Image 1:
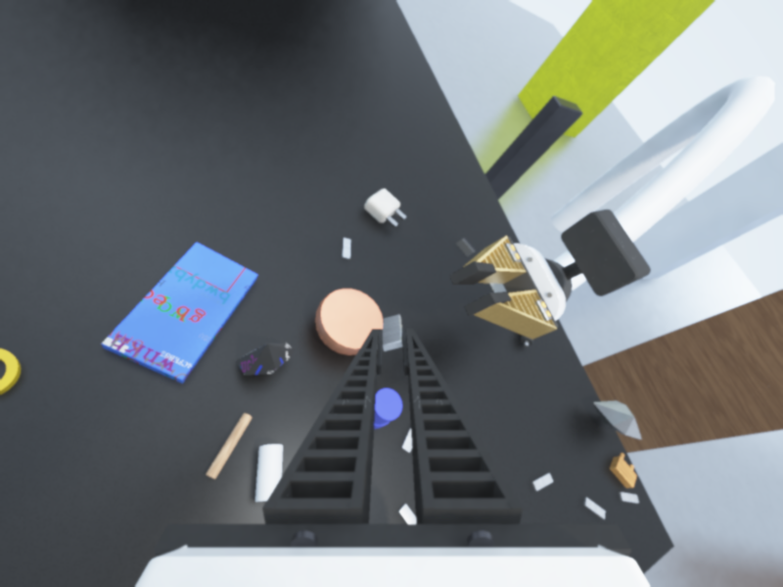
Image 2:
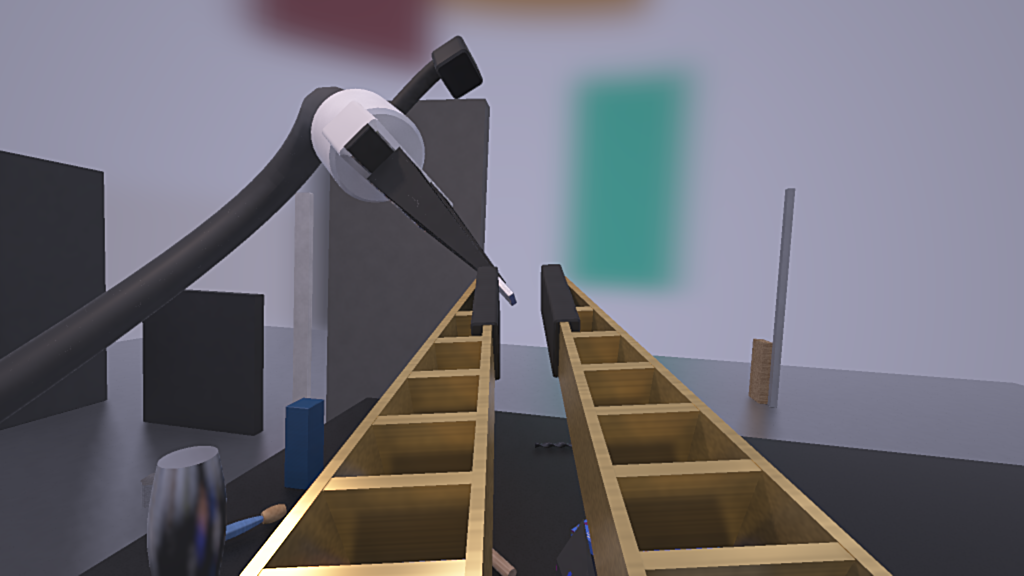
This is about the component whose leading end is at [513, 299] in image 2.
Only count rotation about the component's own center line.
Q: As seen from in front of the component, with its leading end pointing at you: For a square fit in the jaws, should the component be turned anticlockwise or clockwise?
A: anticlockwise
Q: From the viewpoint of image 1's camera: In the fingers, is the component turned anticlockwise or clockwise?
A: anticlockwise
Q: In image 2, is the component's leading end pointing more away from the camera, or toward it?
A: toward
